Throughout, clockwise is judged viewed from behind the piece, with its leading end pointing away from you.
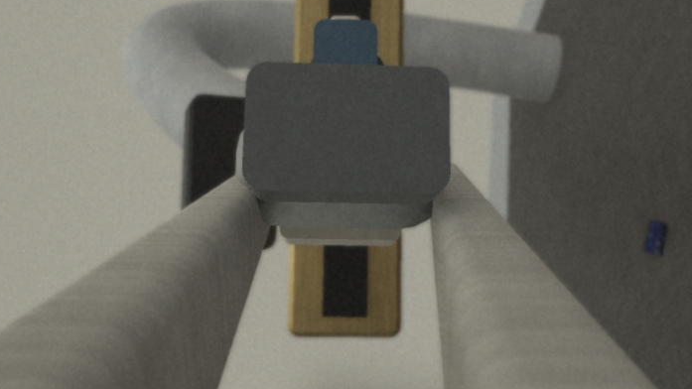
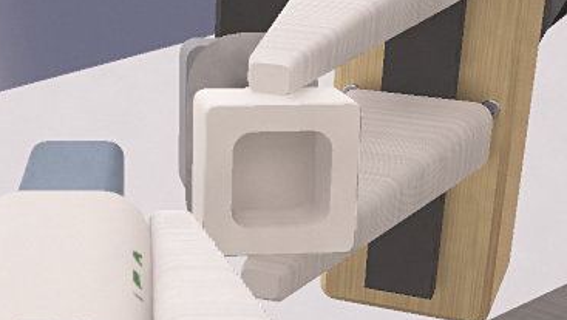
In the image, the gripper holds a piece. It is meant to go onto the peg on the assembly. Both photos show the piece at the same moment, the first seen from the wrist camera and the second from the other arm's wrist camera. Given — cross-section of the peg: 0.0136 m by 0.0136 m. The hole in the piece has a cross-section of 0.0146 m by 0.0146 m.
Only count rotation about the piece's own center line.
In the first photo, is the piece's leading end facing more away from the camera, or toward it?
away

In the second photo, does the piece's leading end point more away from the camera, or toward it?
toward

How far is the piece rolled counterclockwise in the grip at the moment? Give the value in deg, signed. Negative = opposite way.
0.0
